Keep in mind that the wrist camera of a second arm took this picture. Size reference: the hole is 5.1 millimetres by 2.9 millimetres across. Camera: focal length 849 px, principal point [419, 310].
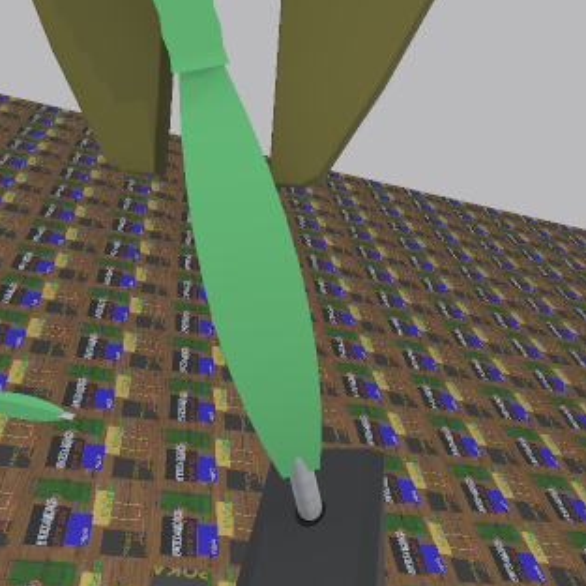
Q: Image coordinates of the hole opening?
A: [310, 510]

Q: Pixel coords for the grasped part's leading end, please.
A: [310, 507]

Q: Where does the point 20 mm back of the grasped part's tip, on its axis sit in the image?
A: [266, 330]

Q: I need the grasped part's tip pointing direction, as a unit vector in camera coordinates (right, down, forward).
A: [0.16, 0.91, 0.37]

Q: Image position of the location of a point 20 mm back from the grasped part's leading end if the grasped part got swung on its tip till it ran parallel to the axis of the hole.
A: [302, 329]

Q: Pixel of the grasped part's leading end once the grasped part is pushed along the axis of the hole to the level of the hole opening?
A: [310, 510]

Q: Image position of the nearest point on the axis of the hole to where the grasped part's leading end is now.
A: [310, 507]

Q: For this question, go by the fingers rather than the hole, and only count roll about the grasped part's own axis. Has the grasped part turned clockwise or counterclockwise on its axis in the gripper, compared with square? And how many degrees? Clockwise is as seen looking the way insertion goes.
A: Counterclockwise, 14 degrees

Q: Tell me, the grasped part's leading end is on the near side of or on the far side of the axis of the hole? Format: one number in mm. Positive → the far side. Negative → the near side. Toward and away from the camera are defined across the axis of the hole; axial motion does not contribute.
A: 0.0

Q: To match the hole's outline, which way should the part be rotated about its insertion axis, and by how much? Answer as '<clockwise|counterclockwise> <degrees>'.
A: clockwise 14

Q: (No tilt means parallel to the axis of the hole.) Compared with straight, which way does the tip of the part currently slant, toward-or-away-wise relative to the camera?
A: Toward the camera

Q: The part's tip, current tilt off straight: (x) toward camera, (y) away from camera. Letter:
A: x

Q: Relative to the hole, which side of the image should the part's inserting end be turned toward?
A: Left

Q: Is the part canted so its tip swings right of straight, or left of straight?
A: Right
